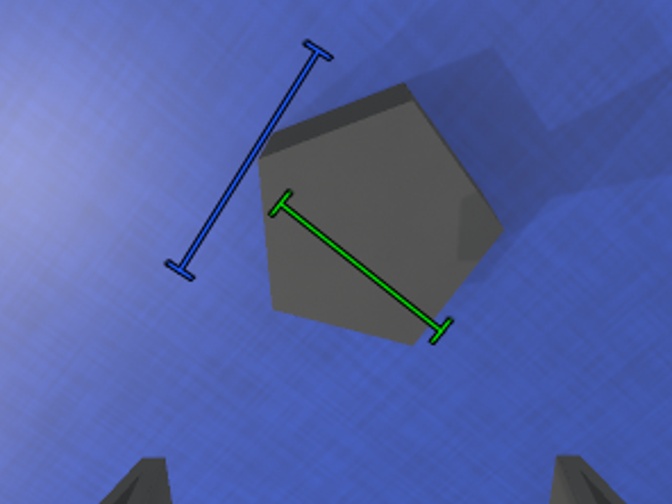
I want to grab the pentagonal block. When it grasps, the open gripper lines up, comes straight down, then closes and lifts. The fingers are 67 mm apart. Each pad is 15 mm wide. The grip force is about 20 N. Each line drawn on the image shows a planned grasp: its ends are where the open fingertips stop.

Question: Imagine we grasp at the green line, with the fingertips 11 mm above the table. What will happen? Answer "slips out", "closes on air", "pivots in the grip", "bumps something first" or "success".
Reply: bumps something first
